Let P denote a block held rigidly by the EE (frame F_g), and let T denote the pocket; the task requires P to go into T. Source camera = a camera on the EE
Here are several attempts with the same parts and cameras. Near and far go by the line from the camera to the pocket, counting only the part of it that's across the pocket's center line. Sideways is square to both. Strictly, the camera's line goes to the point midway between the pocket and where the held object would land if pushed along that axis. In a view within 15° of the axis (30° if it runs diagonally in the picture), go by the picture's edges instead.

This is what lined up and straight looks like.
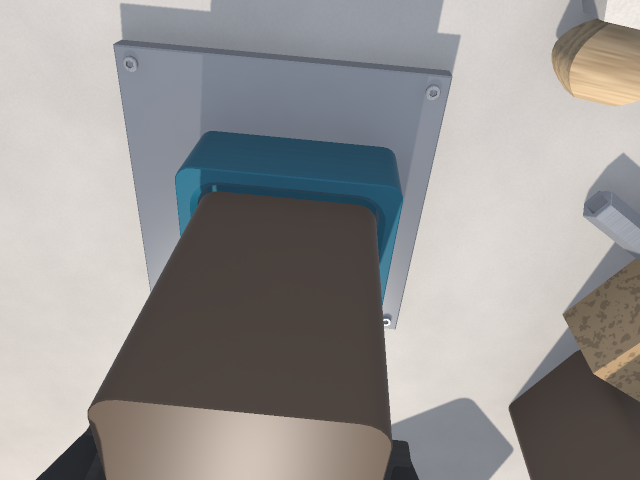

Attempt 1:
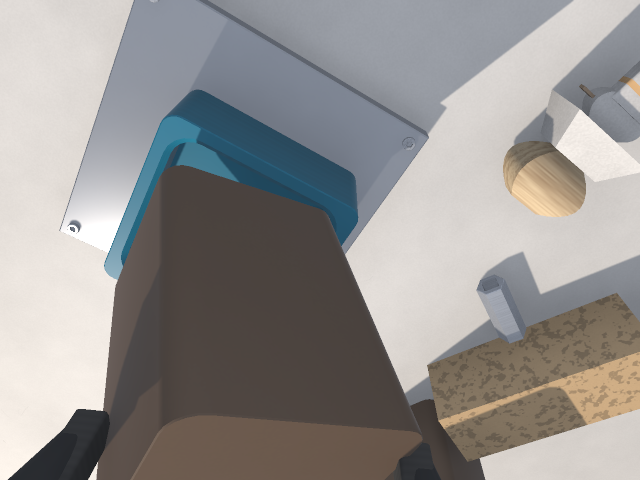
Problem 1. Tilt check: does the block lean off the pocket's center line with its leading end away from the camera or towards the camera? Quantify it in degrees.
2° towards
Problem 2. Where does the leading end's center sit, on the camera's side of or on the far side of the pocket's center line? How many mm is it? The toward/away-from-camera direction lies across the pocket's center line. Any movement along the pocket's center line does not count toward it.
3.3 mm to the camera's side
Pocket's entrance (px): (225, 245)

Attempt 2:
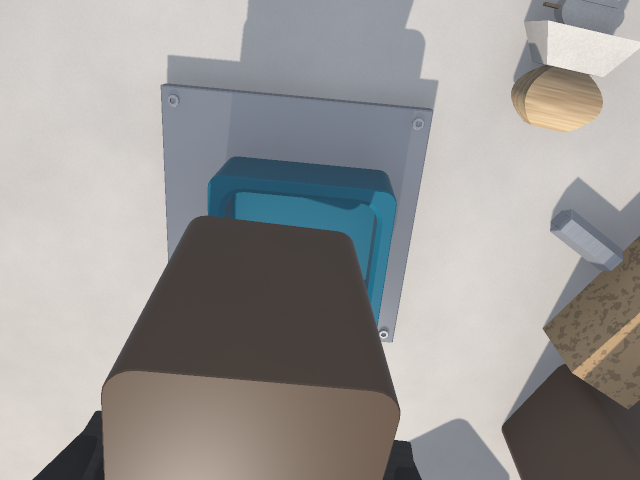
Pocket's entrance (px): (296, 269)

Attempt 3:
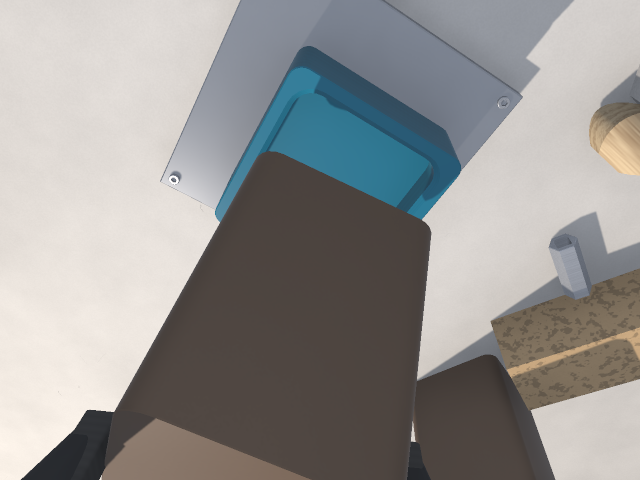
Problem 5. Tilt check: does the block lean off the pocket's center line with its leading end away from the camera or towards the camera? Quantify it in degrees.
11° towards
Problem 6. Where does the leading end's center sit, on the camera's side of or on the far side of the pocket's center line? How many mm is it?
1.9 mm to the far side
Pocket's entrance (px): (332, 193)

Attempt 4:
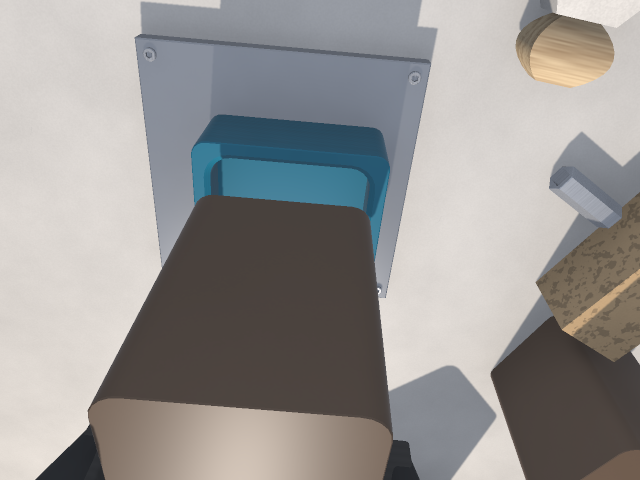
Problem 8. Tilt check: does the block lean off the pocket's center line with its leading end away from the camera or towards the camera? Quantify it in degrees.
0°
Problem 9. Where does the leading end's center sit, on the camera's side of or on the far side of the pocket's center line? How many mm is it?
0.1 mm to the camera's side
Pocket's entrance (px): (287, 235)

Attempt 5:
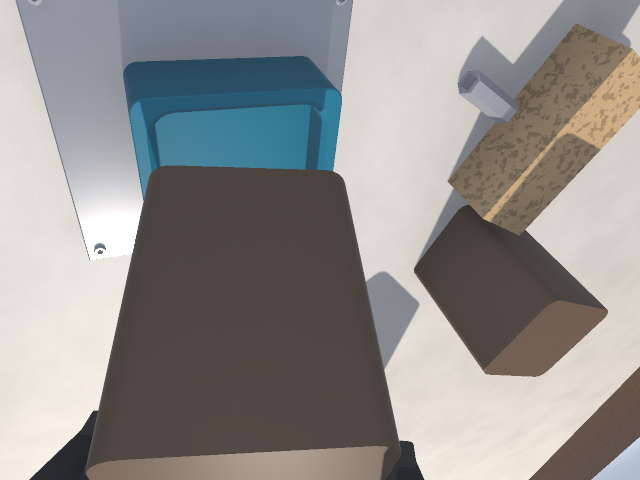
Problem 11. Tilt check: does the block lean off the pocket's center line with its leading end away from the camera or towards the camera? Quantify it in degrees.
2° towards
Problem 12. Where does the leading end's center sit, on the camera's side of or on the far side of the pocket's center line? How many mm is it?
1.6 mm to the camera's side
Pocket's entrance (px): (243, 185)

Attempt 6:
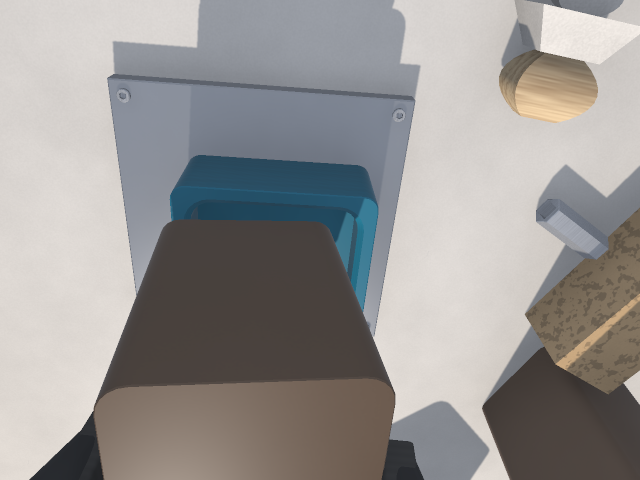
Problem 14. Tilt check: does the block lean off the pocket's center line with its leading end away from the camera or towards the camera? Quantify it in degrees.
6° away
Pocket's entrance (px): (272, 279)

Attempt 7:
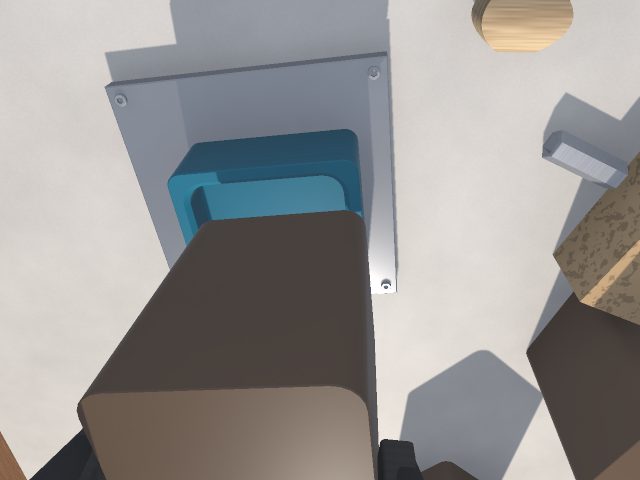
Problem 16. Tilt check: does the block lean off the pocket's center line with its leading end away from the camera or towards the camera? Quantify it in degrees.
6° away
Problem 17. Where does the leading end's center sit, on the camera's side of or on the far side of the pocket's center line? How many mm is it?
2.9 mm to the camera's side
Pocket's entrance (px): (274, 249)
